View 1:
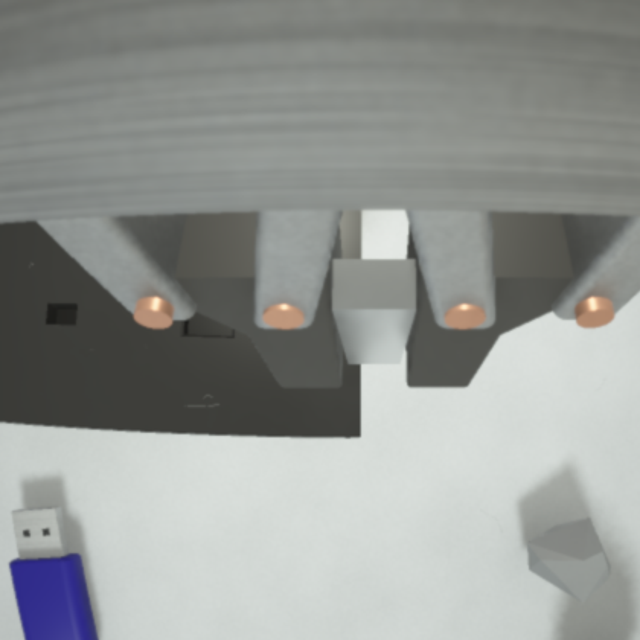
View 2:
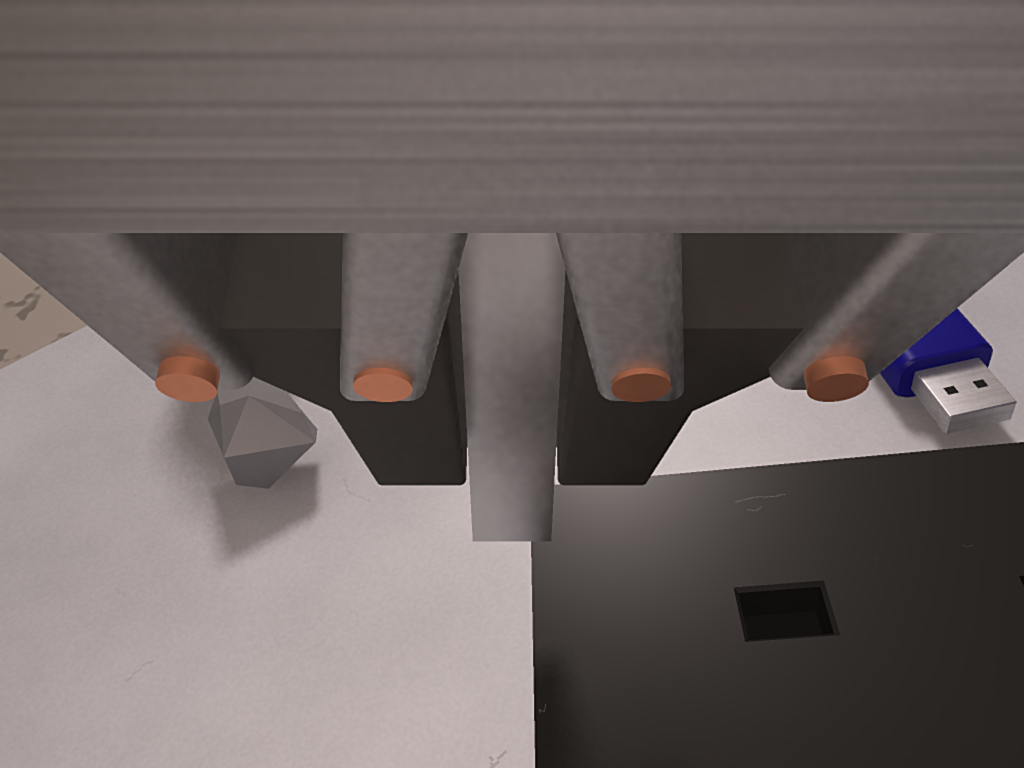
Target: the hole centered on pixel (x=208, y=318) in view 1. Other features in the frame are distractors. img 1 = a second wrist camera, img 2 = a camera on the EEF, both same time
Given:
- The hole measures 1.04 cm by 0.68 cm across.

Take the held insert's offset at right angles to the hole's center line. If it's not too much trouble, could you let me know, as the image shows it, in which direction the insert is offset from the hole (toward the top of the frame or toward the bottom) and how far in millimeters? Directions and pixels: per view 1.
Toward the bottom of the frame, 7.4 mm
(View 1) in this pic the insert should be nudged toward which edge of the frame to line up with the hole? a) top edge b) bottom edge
a
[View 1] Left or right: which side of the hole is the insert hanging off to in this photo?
right
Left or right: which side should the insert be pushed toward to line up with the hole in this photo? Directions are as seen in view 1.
left
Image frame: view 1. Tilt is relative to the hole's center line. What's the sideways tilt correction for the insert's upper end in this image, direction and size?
Right, 8°
